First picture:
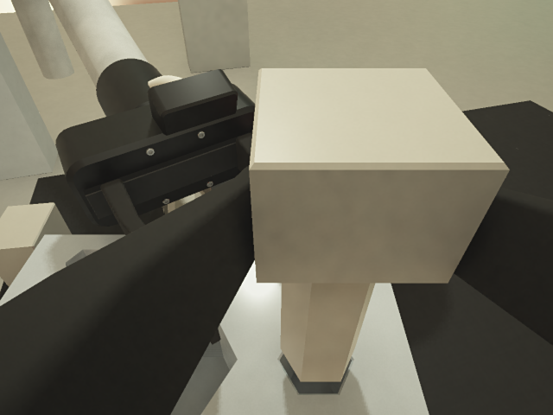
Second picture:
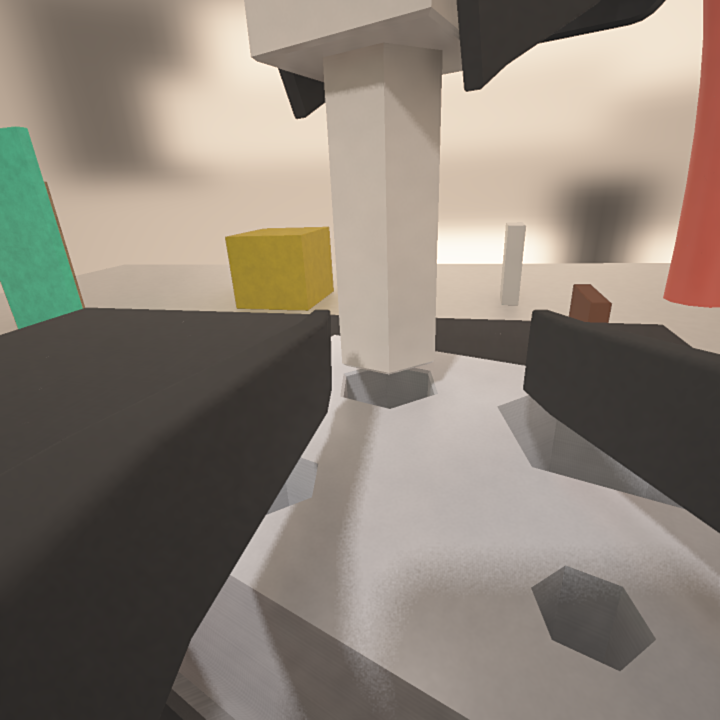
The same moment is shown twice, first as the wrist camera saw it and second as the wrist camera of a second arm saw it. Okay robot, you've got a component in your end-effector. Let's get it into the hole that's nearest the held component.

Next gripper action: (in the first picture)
It's lined up and straight, so guide it straight in.
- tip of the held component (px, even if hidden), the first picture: (317, 349)
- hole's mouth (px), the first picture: (315, 359)
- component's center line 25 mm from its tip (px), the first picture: (321, 322)
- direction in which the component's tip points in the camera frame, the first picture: [0.00, 0.74, 0.67]
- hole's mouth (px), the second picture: (387, 382)
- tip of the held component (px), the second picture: (387, 355)
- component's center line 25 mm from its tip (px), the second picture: (385, 286)
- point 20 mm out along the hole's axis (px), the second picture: (386, 331)
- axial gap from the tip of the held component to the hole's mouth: 10.9 mm
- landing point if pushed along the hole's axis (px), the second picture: (387, 382)
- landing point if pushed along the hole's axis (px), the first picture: (315, 359)
